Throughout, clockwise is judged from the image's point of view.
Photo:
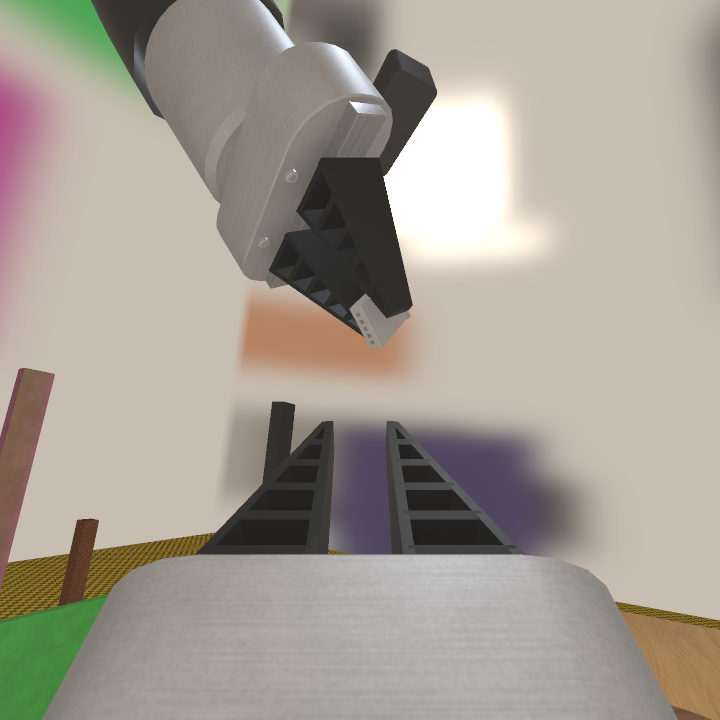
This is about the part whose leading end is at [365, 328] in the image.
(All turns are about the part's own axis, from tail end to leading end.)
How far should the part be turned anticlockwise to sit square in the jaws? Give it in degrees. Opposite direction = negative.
27

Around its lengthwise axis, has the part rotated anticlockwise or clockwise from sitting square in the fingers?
Clockwise
